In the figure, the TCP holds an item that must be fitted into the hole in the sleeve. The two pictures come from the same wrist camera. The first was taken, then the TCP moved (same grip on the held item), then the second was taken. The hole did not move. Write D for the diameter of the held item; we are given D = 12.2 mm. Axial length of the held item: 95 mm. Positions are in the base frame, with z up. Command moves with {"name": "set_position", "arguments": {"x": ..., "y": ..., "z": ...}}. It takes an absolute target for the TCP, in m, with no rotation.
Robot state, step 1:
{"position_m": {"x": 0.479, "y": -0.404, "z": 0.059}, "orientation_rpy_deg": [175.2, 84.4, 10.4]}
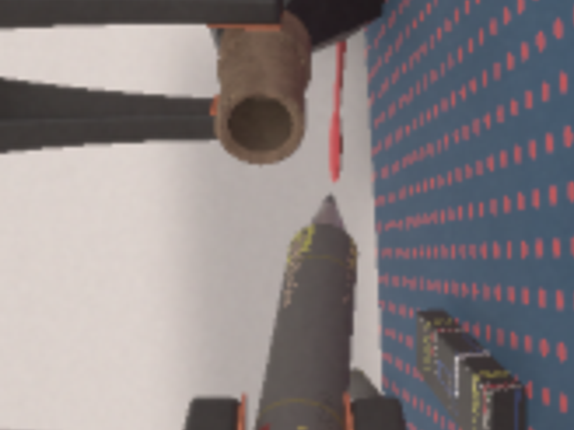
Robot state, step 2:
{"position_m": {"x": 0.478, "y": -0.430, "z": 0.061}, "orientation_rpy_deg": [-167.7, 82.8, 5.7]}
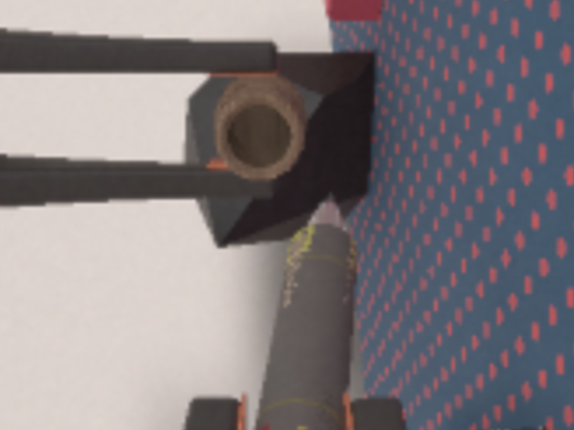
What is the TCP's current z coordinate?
0.061 m

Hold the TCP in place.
{"name": "set_position", "arguments": {"x": 0.478, "y": -0.430, "z": 0.061}}
